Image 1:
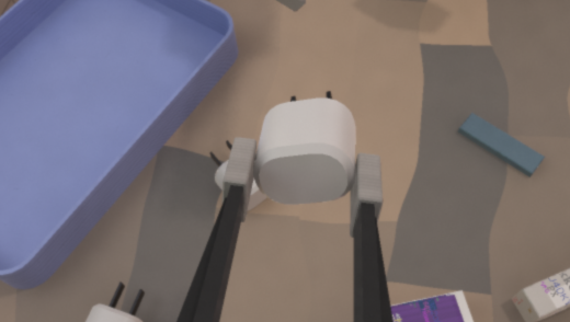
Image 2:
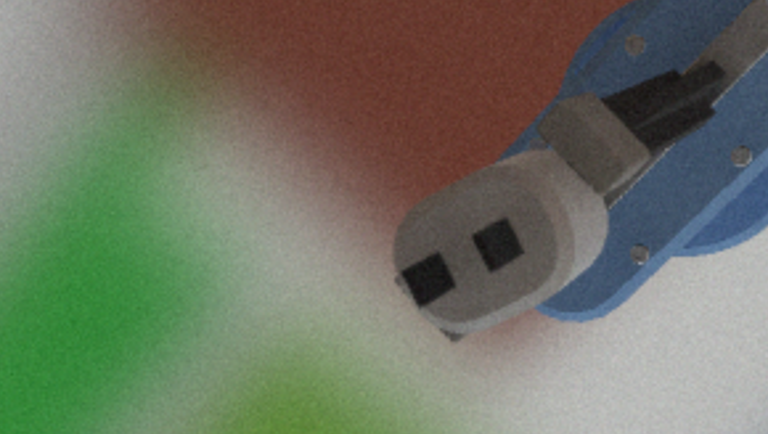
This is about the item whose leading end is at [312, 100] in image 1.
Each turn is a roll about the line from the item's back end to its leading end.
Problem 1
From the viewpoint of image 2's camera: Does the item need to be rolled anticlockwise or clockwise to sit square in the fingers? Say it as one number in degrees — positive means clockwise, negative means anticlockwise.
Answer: -18

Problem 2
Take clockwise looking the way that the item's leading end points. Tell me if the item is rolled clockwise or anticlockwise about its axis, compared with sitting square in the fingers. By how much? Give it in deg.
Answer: Anticlockwise, 18°

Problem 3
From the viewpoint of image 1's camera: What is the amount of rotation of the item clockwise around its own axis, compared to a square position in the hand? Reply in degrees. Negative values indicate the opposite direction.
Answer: -18
